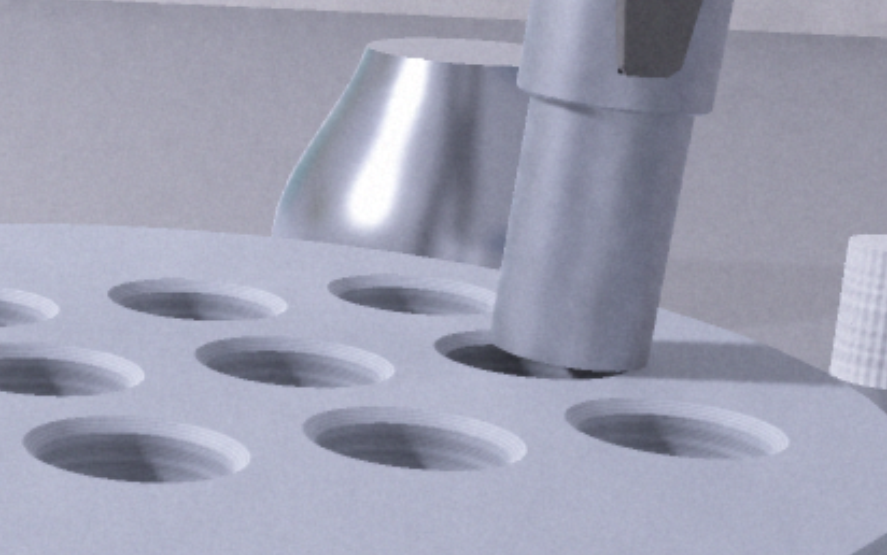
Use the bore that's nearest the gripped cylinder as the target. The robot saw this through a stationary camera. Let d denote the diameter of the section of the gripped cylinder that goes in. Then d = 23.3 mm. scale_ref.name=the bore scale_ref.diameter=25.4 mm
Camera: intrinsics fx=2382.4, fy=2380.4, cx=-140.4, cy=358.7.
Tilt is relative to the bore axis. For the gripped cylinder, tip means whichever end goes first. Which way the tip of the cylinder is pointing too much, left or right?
It points too much to the left.
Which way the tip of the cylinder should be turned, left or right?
It should be turned to the right.
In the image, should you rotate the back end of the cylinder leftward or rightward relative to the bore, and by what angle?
Leftward, 3°
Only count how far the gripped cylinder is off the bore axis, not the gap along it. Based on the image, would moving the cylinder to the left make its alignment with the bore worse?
No
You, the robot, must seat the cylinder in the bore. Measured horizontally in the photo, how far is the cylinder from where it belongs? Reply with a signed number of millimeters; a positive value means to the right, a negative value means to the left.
+5.0 mm
